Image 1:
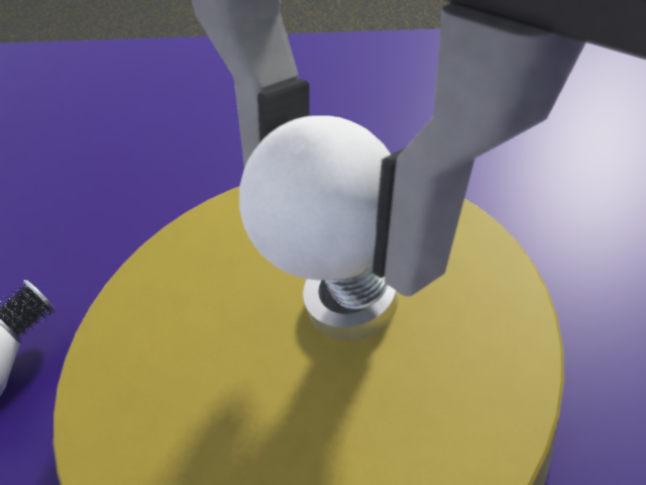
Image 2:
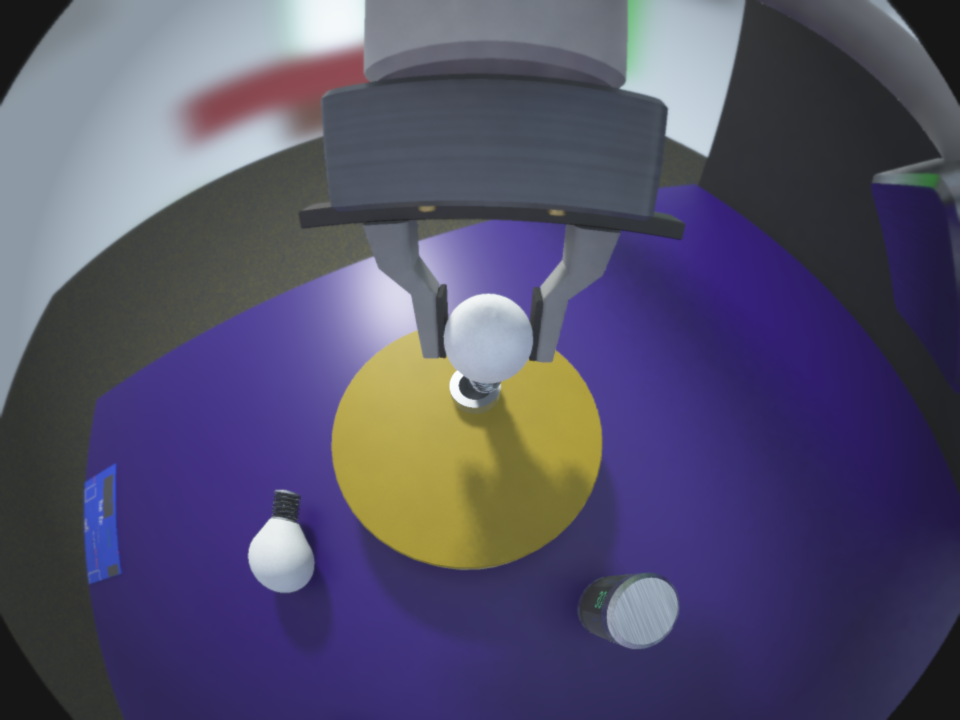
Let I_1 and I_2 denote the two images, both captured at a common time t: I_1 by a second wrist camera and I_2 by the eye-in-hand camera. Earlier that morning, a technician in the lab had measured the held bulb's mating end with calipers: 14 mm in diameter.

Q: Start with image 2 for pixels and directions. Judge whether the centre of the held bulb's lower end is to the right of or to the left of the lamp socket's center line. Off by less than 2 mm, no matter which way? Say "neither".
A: right
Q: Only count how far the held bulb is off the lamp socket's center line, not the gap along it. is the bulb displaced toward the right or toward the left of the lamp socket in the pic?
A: toward the right
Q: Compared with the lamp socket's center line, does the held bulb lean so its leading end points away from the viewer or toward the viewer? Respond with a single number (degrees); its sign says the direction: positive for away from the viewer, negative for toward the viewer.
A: 8
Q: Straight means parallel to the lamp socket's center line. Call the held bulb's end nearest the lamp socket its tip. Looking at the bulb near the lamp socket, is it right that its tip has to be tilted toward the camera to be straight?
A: Yes
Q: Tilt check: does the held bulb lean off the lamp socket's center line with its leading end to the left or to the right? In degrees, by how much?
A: 1° left
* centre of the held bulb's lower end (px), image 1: (359, 283)
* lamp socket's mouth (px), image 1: (348, 287)
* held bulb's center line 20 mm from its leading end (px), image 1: (337, 234)
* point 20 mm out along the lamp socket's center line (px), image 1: (333, 232)
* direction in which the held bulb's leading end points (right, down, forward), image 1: [0.27, 0.55, 0.79]
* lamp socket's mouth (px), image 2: (475, 385)
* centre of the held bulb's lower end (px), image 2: (485, 378)
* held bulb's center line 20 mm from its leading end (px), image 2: (487, 355)
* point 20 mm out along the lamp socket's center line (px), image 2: (474, 357)
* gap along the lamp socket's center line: 5 mm
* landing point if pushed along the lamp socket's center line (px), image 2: (485, 384)
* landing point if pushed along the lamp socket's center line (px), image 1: (362, 296)
